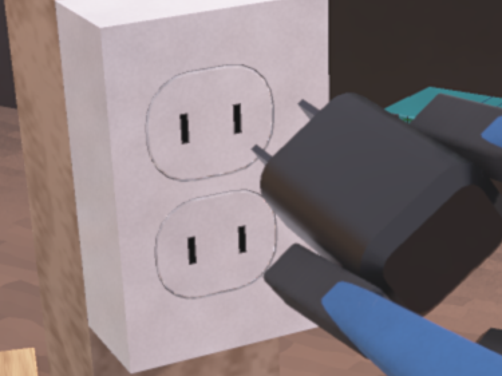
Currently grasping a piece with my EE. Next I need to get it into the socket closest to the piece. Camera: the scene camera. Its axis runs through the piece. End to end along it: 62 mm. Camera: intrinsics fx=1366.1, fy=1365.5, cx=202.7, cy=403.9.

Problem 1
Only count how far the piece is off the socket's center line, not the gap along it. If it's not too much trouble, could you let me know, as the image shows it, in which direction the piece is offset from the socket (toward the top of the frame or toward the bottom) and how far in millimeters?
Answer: Toward the top of the frame, 6.3 mm
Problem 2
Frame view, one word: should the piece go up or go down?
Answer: down
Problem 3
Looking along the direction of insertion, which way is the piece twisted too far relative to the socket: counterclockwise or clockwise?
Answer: counterclockwise
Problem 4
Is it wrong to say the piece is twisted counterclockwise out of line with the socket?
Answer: No
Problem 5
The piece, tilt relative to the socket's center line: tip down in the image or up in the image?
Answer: up
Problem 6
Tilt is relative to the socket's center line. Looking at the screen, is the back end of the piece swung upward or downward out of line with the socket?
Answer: downward
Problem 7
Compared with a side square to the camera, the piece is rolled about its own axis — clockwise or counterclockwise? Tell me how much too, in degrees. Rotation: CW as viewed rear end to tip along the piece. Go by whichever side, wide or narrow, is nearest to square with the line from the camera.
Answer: clockwise, 13°
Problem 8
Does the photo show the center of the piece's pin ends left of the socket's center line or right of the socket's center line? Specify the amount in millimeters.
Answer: right, 1.8 mm
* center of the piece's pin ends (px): (284, 133)
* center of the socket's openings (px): (211, 123)
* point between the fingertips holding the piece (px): (364, 200)
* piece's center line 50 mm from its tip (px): (408, 223)
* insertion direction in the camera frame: [-0.40, -0.43, 0.81]
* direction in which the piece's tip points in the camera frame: [-0.37, -0.46, 0.80]
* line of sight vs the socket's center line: 29°
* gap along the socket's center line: 31.6 mm
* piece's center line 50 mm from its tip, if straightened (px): (417, 213)
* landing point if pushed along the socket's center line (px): (218, 94)
